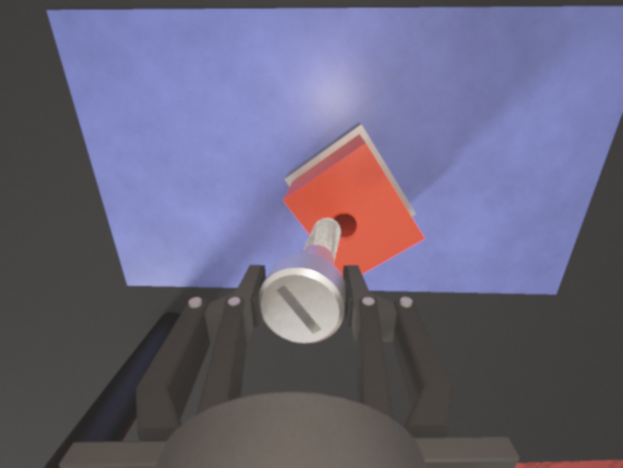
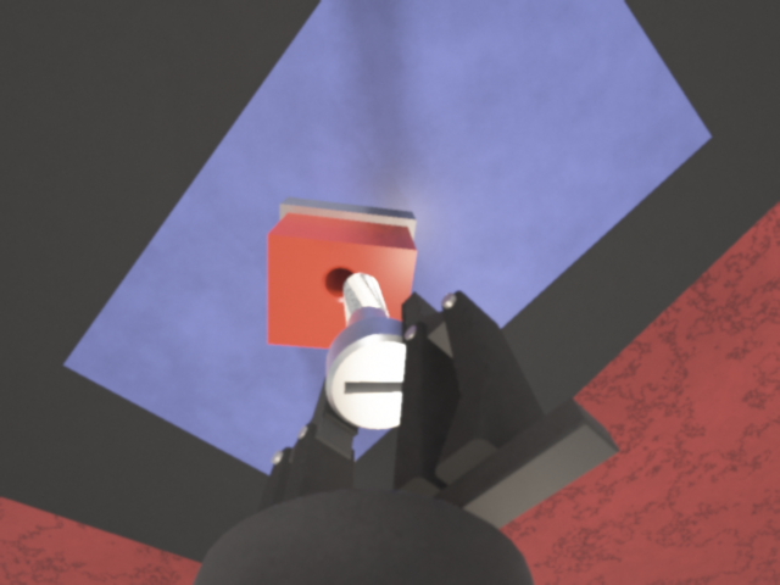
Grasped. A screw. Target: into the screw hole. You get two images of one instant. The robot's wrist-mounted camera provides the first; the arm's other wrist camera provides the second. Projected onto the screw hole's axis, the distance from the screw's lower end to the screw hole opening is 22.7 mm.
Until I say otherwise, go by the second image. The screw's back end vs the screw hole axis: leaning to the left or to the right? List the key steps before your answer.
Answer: Tip at (360, 289)
50 mm back along its center line: (368, 325)
If it were straight, that would be at (358, 330)
The difference has a component of 10.0 px to the right
At about 2.2 px/mm, that's 10.0 / 2.2 = 4.5 mm
Its back end leans asin(4.5 / 50) = 5° that way, so its tip points to the left
So: right

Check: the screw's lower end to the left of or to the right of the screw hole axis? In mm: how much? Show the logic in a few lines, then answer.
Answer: Tip at (360, 289), screw hole at (340, 284)
Gap along the axis ≈ 22.7 mm
Pushed straight in, it lands at (361, 275)
Its miss has a component of 19.2 px to the right
Scale that way ≈ 1.61 px/mm
Offset = 19.2 / 1.61 = 11.9 mm
So: right, 11.9 mm

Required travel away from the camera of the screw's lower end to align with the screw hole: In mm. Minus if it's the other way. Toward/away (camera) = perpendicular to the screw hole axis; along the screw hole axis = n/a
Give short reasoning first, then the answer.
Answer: The second image: tip at (360, 289), screw hole at (340, 284)
The first image: tip at (327, 230), screw hole at (344, 226)
Let g be the gap along the axis, d the offset away from the second image's camera, and s the offset to the right in the second image
s ≈ 11.9 mm
In the second image it looks 0.7 mm out along the axis: 0.38 g + 0.92 d - 0.06 s = 0.7
In the first image it looks 1.9 mm out along the axis: 0.37 g - 0.43 d - 0.83 s = 1.9
Solving: g = 22.7 mm, d = -7.8 mm
So: 7.8

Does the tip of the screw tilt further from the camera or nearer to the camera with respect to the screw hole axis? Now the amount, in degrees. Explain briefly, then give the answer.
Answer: If it were straight, the screw would be seen about 23° from end-on
It's seen about 20° from end-on
Its back end leans 23 - 20 = 3° nearer to the camera, so its tip points further from the camera
So: further, 3°
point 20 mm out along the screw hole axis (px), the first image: (345, 236)
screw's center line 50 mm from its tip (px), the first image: (316, 260)
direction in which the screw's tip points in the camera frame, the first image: [0.14, -0.37, 0.92]
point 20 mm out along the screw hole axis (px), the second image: (338, 297)
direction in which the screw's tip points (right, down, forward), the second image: [-0.17, -0.36, 0.92]
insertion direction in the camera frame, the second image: [-0.08, -0.41, 0.91]
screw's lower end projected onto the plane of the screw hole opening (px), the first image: (327, 219)

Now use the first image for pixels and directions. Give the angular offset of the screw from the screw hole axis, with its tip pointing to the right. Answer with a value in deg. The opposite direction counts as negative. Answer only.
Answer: 6

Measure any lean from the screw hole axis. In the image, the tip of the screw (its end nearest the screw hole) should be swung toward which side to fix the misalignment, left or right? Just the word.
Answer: left
